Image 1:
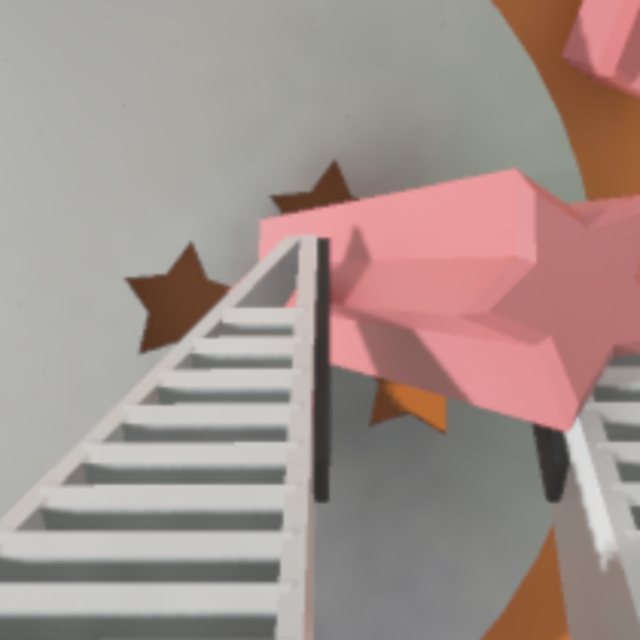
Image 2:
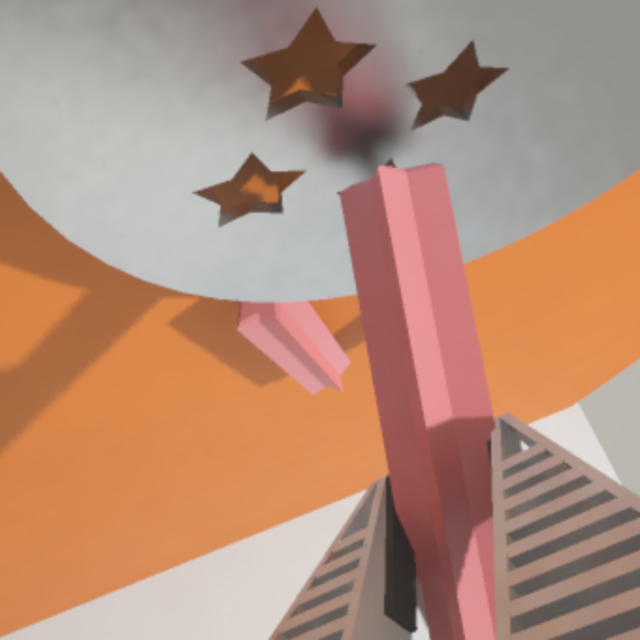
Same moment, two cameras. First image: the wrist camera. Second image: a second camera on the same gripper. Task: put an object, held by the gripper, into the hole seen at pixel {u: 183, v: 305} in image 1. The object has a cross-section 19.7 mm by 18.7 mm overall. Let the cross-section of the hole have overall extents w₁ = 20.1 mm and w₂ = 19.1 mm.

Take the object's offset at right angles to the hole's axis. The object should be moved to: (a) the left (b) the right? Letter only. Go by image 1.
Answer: a

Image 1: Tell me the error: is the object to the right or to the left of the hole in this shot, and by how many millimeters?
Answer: To the right, 17.1 millimeters

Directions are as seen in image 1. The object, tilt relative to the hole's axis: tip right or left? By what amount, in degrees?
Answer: 17 degrees left

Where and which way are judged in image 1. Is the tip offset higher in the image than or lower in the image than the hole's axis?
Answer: higher

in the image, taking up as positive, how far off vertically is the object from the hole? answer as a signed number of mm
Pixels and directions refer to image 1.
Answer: +4.7 mm

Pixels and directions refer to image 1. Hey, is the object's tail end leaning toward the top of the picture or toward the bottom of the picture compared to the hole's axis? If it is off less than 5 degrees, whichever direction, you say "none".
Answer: up

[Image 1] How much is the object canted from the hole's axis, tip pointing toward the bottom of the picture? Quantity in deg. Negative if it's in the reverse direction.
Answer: 7
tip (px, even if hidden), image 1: (288, 279)
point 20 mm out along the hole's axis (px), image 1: (162, 329)
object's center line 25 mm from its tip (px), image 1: (336, 281)
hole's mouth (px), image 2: (453, 91)
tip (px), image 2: (394, 178)
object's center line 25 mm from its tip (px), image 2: (419, 312)
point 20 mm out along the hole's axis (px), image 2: (505, 184)
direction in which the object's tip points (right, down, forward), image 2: [-0.18, -0.98, 0.11]
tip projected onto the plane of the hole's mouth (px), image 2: (385, 159)
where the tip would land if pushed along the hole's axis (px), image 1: (289, 276)

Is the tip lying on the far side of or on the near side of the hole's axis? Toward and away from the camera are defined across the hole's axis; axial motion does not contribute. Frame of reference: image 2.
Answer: far side
